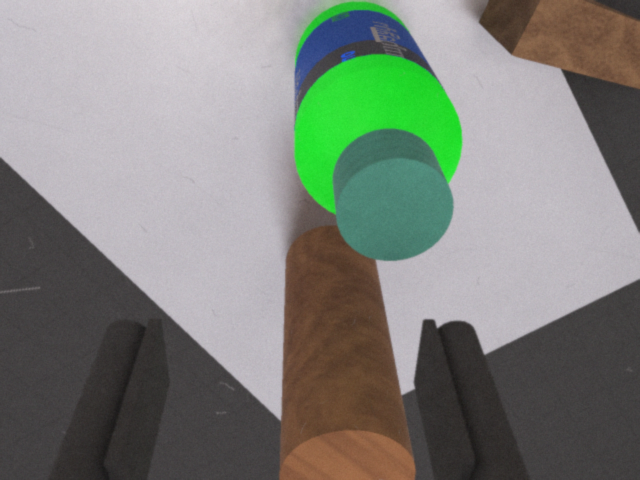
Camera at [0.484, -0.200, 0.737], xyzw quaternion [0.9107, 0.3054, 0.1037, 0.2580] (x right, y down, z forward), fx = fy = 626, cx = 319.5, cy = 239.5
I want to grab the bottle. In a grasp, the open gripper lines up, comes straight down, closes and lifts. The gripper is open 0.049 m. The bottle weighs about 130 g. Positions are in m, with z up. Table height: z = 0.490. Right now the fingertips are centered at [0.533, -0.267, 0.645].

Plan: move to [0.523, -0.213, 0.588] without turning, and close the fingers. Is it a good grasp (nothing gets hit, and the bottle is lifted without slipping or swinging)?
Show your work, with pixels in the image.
Open fingertips: [292, 18] and [502, 22]
Their height above the table: 0.098 m
Way in: clear.
Between the pads: nothing. They close 0.017 m to the side of it.
Answer: No

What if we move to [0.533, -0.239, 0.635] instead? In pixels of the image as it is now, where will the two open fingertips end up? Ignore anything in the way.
[252, 221] and [508, 224]

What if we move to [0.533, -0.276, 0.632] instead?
[153, 333] and [378, 334]

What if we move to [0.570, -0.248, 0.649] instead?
[378, 384] and [623, 384]

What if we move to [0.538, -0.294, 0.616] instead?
[149, 343] and [342, 344]

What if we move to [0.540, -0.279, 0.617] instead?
[187, 312] and [388, 312]
